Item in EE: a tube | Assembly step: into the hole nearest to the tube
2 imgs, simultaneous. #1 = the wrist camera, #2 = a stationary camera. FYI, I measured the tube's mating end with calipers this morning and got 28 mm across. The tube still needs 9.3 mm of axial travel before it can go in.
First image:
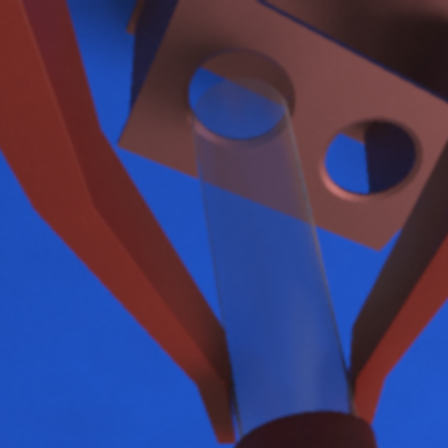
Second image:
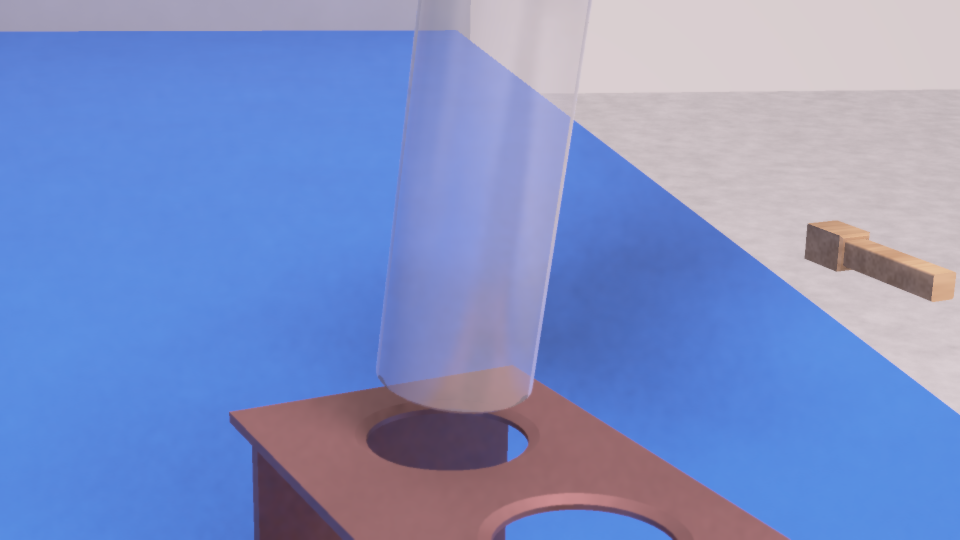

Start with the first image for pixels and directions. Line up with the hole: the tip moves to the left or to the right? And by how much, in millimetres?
left, 0.2 mm
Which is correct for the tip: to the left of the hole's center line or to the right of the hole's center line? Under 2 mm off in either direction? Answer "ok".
ok
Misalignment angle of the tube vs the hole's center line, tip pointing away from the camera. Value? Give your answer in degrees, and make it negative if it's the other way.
0
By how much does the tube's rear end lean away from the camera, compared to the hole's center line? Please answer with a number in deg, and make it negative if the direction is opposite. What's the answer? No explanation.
0
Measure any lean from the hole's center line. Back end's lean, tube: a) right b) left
a
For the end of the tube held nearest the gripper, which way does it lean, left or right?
right
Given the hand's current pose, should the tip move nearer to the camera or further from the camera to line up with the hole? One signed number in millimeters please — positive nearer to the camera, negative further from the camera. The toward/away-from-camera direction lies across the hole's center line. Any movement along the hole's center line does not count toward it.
-1.4
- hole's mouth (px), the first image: (239, 101)
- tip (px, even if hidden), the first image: (239, 120)
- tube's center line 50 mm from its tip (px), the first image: (265, 255)
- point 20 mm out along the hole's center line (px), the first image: (239, 151)
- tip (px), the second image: (453, 382)
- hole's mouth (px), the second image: (447, 433)
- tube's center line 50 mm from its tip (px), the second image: (490, 109)
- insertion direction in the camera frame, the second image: [-0.02, 0.96, 0.28]
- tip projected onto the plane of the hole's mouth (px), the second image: (452, 430)
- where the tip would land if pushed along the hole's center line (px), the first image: (239, 97)
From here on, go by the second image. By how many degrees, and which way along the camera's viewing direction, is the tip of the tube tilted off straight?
4° away from the camera
